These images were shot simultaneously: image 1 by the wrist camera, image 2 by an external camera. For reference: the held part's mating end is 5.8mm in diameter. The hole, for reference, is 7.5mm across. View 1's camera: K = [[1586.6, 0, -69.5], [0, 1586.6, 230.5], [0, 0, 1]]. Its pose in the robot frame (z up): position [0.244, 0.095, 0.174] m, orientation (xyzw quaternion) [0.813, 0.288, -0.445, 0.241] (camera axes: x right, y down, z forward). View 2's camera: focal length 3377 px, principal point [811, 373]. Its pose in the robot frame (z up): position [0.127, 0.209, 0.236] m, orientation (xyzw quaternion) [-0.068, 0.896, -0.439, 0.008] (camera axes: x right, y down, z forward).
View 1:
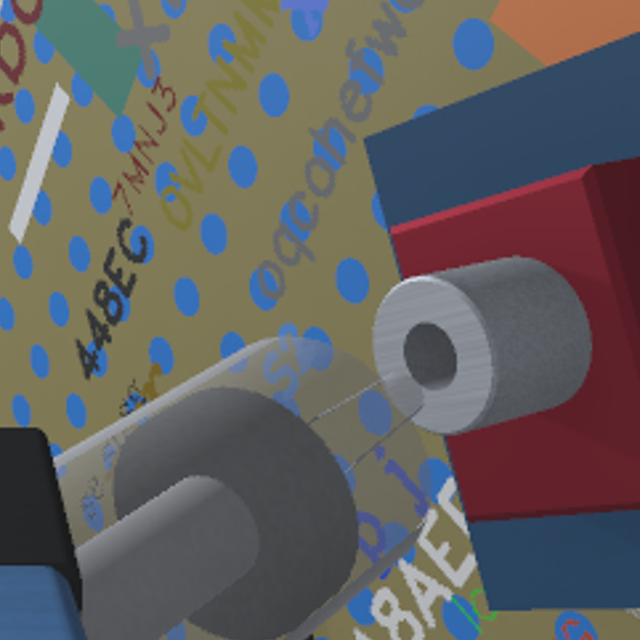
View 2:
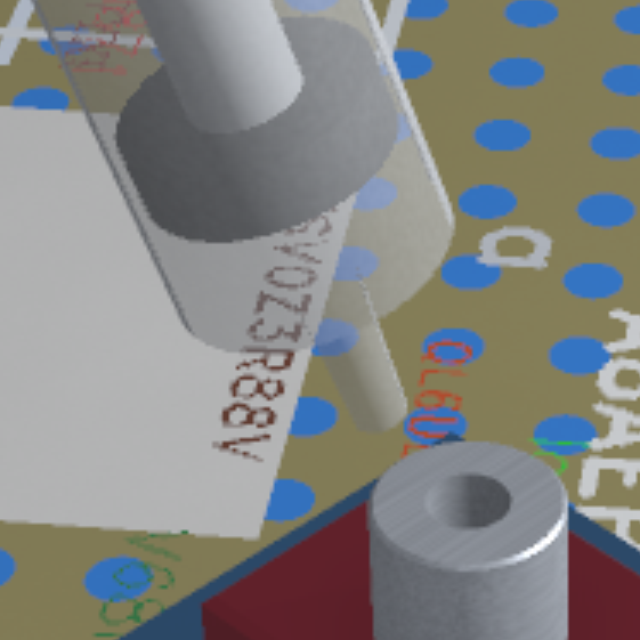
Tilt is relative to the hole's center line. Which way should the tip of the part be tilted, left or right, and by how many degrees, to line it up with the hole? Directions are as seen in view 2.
Left, 17 degrees
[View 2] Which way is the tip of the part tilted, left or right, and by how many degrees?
Right, 17 degrees
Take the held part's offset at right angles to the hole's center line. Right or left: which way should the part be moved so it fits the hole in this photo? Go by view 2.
right
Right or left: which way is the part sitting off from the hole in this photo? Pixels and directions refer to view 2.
left
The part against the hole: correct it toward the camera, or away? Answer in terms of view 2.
away
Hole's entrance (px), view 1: [430, 356]
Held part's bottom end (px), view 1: [402, 394]
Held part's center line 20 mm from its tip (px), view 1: [296, 468]
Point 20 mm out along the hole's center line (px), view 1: [290, 390]
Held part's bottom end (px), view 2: [381, 414]
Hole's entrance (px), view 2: [468, 501]
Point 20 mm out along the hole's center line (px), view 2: [464, 318]
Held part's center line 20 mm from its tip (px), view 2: [302, 230]
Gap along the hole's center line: 12.2 mm
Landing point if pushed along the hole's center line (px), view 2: [386, 525]
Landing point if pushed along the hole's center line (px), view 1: [487, 372]
